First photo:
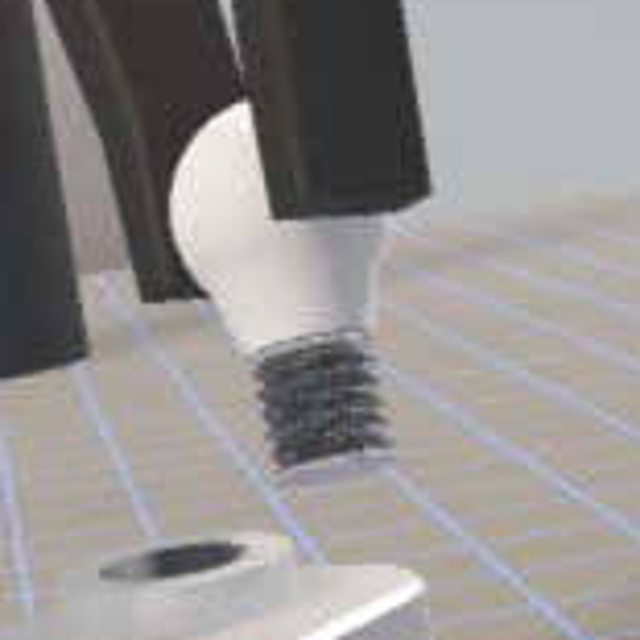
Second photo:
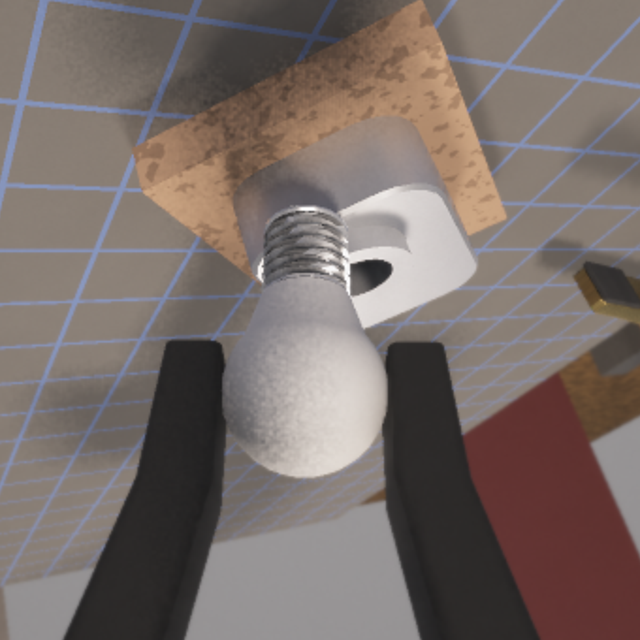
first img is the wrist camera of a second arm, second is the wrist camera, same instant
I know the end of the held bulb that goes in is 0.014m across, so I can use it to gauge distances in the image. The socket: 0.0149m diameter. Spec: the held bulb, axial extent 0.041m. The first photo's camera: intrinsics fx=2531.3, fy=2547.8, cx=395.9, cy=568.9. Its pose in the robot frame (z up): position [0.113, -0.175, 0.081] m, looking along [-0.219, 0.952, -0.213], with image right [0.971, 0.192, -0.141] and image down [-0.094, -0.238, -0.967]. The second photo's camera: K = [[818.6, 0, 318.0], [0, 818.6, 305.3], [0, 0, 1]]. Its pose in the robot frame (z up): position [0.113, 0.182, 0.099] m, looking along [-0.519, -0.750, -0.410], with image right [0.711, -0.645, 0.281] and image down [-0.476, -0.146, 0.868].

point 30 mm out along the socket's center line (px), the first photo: [124, 256]
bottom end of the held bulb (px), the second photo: [306, 229]
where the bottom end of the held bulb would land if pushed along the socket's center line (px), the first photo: [339, 492]
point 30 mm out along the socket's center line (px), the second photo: [406, 421]
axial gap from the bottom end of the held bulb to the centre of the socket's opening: 2.1 mm
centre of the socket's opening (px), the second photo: [356, 279]
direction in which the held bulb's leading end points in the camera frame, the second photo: [0.00, -0.85, 0.53]
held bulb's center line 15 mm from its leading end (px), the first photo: [308, 337]
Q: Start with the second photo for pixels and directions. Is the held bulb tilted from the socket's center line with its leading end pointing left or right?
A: right
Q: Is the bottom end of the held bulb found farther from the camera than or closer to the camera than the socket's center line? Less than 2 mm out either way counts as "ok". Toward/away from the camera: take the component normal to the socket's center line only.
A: closer
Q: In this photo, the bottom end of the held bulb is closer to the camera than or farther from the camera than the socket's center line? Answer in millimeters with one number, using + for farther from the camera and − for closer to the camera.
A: -28.9
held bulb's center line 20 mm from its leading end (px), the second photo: [305, 336]
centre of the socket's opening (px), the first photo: [174, 561]
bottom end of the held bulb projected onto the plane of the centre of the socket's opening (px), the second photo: [302, 219]
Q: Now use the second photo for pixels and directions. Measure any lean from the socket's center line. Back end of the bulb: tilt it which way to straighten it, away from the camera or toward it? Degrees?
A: Away from the camera, 10°
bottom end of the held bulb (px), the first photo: [336, 473]
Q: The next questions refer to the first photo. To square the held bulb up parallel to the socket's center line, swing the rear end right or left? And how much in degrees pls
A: 3° right
